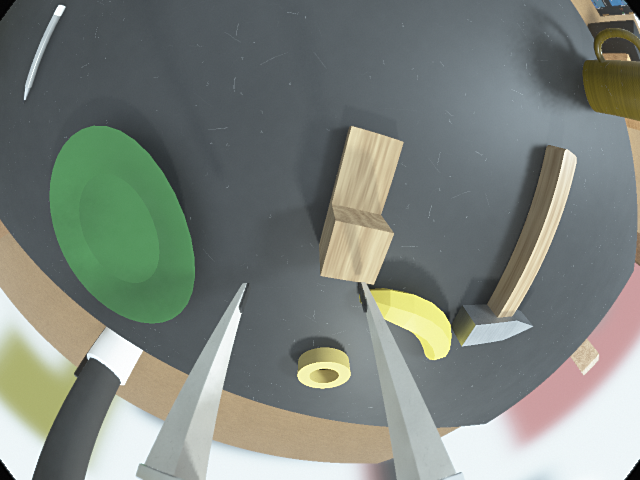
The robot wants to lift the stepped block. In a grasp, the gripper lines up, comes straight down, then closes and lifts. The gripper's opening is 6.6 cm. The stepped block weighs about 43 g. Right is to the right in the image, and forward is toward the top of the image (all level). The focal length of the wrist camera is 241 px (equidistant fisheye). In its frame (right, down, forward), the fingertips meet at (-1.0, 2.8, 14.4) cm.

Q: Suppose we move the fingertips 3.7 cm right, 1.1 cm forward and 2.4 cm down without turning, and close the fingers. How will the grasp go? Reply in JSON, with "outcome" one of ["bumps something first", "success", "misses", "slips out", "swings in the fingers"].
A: {"outcome": "success"}

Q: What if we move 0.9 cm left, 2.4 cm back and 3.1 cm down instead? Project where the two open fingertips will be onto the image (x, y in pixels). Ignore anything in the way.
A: (252, 286) and (337, 285)

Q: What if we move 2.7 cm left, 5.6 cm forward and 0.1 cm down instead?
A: (193, 199) and (313, 194)
